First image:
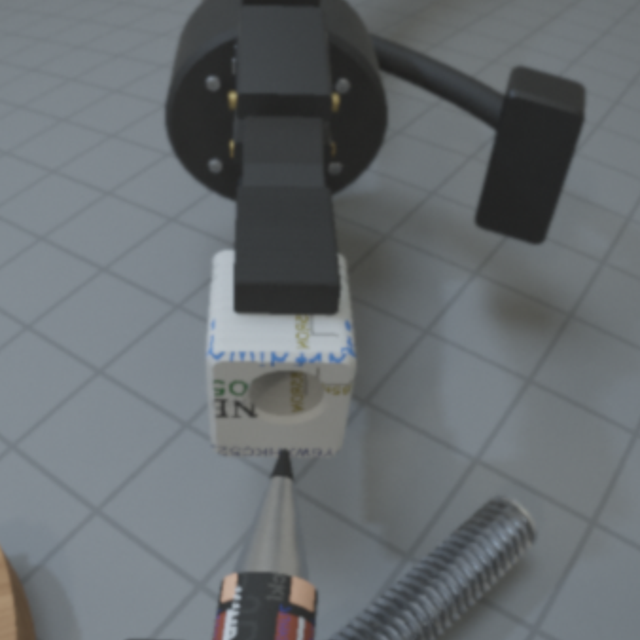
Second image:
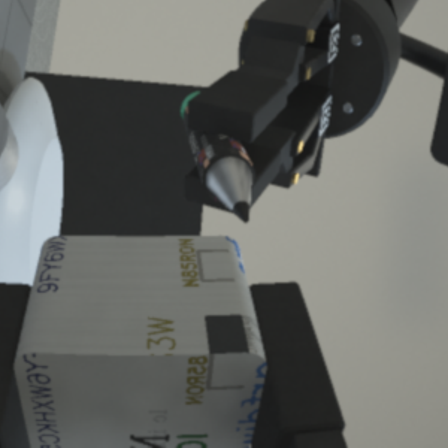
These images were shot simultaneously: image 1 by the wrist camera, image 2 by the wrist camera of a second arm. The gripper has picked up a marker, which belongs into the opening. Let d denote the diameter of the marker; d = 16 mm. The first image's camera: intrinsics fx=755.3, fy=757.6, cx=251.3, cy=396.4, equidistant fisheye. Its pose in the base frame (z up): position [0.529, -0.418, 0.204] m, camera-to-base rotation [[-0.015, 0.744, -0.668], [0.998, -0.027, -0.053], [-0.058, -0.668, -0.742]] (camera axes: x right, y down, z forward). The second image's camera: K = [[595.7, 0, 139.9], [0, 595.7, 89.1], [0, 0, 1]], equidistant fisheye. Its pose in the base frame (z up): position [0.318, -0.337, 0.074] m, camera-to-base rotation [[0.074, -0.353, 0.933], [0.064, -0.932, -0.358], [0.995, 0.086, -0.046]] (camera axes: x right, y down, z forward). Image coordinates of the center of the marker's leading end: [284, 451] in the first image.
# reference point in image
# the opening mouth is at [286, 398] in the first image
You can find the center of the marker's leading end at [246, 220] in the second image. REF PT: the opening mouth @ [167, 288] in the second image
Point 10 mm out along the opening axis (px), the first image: [286, 435]
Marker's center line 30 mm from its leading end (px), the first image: [267, 608]
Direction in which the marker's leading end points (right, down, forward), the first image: [0.12, -0.80, 0.59]
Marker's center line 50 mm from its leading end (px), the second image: [217, 151]
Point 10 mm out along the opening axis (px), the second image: [165, 260]
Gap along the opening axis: 28.3 mm
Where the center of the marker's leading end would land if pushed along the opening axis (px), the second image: [265, 291]
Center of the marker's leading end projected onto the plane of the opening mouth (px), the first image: [282, 334]
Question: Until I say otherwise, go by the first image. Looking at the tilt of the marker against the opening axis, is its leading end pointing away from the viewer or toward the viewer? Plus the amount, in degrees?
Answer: Toward, 1.2 degrees
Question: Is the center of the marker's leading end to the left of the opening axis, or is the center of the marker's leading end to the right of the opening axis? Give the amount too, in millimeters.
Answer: Left, 0.4 mm
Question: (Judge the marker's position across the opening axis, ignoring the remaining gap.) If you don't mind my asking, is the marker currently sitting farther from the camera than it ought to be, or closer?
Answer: closer
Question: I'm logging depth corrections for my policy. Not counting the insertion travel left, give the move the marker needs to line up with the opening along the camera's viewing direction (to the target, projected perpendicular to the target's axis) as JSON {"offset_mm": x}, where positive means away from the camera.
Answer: {"offset_mm": 21.3}
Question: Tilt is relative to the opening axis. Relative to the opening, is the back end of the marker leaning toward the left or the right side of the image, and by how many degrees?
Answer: Toward the left side, 6.1 degrees
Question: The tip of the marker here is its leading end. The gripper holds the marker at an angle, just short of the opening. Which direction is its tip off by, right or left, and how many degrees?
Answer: Right, 6.1 degrees
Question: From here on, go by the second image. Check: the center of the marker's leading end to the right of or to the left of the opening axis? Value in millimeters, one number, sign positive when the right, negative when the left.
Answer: +20.5
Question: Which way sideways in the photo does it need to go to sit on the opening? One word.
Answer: left
